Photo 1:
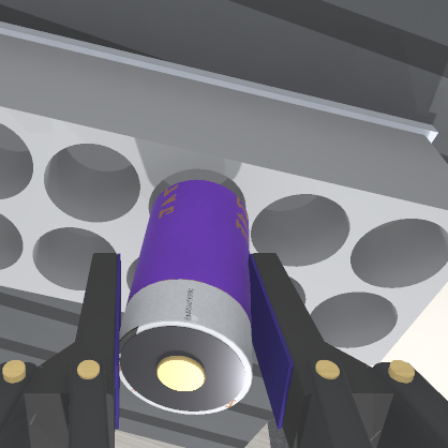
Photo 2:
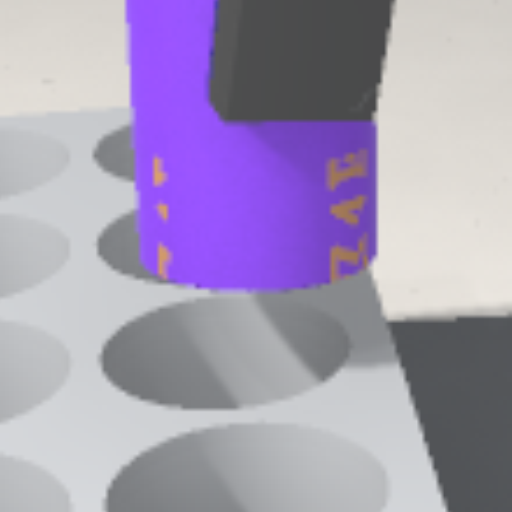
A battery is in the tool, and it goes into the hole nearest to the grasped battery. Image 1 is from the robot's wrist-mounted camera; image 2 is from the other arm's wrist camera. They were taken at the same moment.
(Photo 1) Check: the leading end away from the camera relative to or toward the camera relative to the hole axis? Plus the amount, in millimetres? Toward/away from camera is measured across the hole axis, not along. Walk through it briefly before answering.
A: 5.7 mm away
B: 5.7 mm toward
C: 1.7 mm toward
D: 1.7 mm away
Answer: Photo 1: leading end at x=198, y=220, hole at x=196, y=208
Photo 2: leading end at x=258, y=255, hole at x=225, y=349
Let g be the gap along the axis, d the offset away from photo 1's camera, and s the offset to the right in photo 1
s ≈ 0.6 mm
In photo 1 it looks 4.0 mm out along the axis: 0.62 g + 0.78 d = 4.0
In photo 2 it looks 12.8 mm out along the axis: 0.89 g - 0.16 d - 0.43 s = 12.8
Solving: g = 13.6 mm, d = -5.7 mm
Answer: B
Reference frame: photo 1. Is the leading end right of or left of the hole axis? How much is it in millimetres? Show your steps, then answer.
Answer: Leading end at x=198, y=220, hole at x=196, y=208
Gap along the axis ≈ 13.6 mm
Pushed straight in, it lands at x=197, y=196
Its miss has a component of 1.6 px right
Scale that way ≈ 2.76 px/mm
Offset = 1.6 / 2.76 = 0.6 mm
Answer: 0.6 mm right
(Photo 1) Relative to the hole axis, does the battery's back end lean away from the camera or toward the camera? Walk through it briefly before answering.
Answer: Leading end at x=198, y=220
50 mm back along its center line: x=185, y=335
If it were straight, that would be at x=203, y=345
The difference has a component of 9.0 px toward the camera
At about 2.5 px/mm, that's 9.0 / 2.5 = 3.6 mm
Its back end leans asin(3.6 / 50) = 4° that way, so its leading end points away from the camera
Answer: Toward
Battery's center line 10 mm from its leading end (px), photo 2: x=256, y=186
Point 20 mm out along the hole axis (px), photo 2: x=215, y=220
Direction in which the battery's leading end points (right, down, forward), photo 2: [0.00, 0.92, 0.39]
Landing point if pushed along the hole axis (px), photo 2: x=264, y=342
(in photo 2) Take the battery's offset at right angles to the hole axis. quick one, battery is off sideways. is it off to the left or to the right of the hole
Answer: to the right
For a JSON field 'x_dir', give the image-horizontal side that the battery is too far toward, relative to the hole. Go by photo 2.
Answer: right
